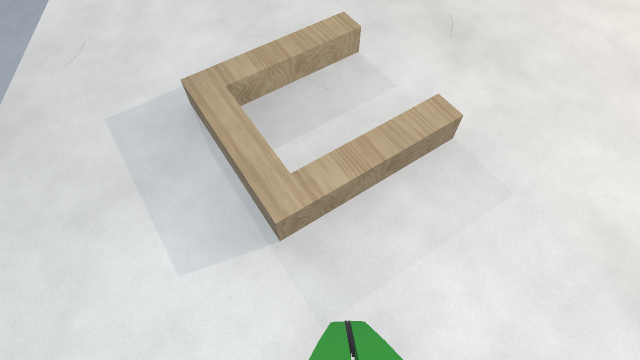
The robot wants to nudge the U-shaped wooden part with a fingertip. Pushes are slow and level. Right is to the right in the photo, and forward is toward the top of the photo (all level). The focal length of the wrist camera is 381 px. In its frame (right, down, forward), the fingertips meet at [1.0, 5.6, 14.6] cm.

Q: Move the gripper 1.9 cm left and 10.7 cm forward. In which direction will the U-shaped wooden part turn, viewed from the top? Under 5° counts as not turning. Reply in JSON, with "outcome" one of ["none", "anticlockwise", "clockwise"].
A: {"outcome": "none"}

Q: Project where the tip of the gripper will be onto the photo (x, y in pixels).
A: [304, 115]

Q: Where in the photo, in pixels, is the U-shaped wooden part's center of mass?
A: [299, 117]
